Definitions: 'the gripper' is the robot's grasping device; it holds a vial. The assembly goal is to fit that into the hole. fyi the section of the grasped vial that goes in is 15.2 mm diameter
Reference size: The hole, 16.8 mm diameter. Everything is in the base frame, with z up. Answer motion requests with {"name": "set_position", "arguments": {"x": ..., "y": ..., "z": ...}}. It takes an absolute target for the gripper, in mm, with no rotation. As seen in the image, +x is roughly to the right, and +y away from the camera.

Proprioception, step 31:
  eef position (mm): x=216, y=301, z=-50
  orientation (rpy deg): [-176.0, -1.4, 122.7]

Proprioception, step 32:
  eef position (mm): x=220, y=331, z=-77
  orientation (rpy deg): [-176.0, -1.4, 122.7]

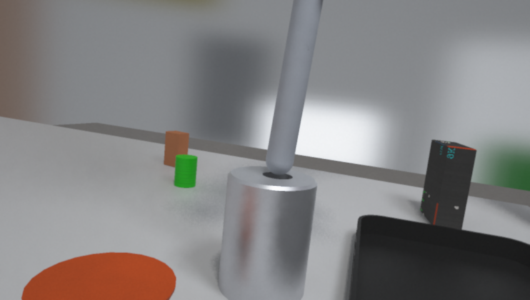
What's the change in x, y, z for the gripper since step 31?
x=4, y=30, z=-27
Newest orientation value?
[-176.0, -1.4, 122.7]
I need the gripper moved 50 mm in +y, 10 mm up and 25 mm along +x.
{"name": "set_position", "arguments": {"x": 245, "y": 381, "z": -67}}
